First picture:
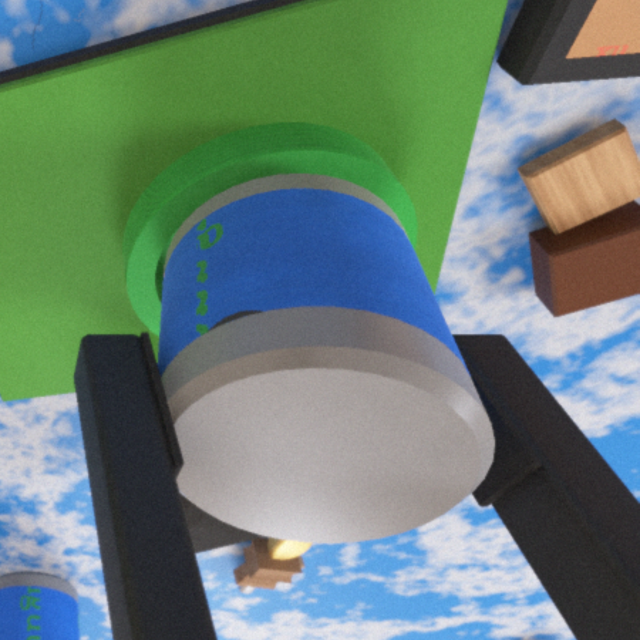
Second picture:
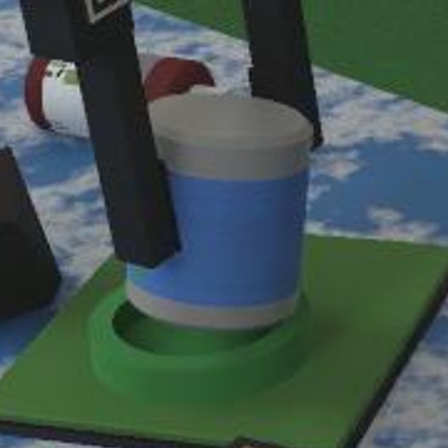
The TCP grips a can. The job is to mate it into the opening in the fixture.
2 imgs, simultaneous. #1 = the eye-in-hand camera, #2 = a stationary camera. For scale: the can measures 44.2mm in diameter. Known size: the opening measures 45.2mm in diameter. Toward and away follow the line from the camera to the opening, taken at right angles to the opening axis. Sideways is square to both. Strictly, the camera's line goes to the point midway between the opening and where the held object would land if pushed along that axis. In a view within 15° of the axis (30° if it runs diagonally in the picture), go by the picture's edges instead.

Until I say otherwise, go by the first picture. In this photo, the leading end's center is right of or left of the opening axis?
right
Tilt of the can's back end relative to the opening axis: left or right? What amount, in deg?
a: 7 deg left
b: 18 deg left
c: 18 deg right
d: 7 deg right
a
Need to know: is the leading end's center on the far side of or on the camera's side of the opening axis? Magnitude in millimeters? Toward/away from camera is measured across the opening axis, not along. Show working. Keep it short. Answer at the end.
The first picture: leading end at (277, 266), opening at (263, 269)
The second picture: leading end at (211, 303), opening at (198, 314)
Let g be the gap along the axis, d the offset away from the first picture's camera, and s the offset to the right in the first picture
s ≈ 2.7 mm
In the first picture it looks 0.3 mm out along the axis: 0.7 g + 0.72 d - 0.01 s = 0.3
In the second picture it looks 3.4 mm across the axis (right is positive): -0.99 d - 0.16 s = 3.4
Solving: g = 4.4 mm, d = -3.9 mm
So: 3.9 mm to the camera's side
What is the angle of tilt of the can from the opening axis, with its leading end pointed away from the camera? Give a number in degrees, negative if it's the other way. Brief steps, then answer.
Leading end at (277, 266)
50 mm back along its center line: (308, 464)
If it were straight, that would be at (367, 484)
The difference has a component of 26.0 px towards the camera
At about 3.57 px/mm, that's 26.0 / 3.57 = 7.3 mm
Its back end leans asin(7.3 / 50) = 8° that way, so its leading end points away from the camera
So: 8
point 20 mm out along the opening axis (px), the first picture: (289, 336)
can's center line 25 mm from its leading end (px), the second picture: (218, 211)
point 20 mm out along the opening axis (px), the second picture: (191, 244)
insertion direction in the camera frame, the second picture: [0.10, 0.90, 0.43]
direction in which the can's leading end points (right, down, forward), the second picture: [-0.07, 0.94, 0.33]
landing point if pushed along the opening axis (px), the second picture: (212, 318)
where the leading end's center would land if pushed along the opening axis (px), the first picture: (271, 252)
